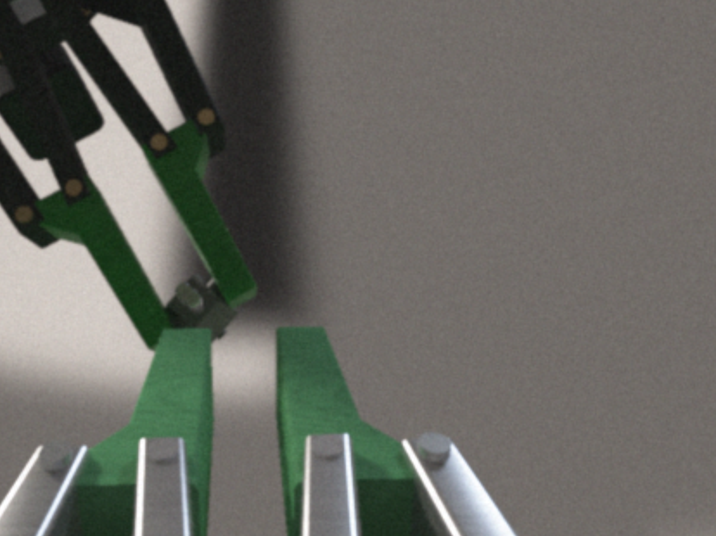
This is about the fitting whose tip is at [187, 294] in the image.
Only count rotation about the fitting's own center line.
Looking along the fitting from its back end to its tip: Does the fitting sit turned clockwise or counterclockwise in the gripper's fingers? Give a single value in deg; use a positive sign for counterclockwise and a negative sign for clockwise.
-18.2

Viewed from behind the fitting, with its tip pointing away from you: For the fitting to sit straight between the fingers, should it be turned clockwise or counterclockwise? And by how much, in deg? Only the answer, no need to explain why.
18.2 deg counterclockwise
